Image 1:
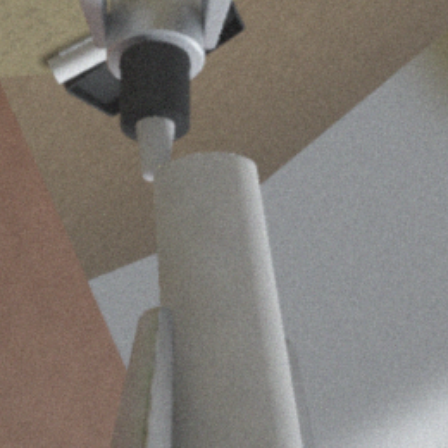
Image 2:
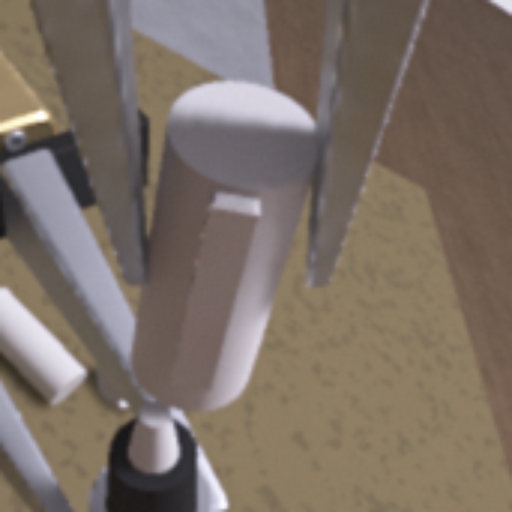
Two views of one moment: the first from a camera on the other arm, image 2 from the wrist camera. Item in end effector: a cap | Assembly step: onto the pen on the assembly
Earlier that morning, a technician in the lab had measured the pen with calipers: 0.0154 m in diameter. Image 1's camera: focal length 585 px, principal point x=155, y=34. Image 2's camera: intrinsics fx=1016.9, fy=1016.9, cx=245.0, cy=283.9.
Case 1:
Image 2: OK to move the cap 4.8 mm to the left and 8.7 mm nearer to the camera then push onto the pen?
No. Tilt the cap's back end 5° to the left, pivoting on its leading end. Then make that move, and guide it straight on.
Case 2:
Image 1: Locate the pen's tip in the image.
x=155, y=175
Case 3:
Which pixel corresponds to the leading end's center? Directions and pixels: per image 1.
x=204, y=172
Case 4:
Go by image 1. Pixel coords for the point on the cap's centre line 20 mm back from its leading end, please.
x=217, y=292
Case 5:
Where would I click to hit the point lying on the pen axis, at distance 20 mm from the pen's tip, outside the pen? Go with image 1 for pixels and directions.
x=155, y=288
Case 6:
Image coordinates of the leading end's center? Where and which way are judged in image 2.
x=190, y=361
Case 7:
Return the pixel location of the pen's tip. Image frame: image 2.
x=155, y=413
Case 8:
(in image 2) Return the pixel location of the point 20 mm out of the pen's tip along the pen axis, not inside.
x=158, y=328
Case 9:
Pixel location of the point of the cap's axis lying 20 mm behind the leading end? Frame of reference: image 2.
x=210, y=278
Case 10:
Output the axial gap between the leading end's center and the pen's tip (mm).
1.6 mm
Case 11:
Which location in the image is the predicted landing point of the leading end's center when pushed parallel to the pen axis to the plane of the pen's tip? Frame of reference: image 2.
x=190, y=367
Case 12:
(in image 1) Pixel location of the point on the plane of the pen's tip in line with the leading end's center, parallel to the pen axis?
x=203, y=164
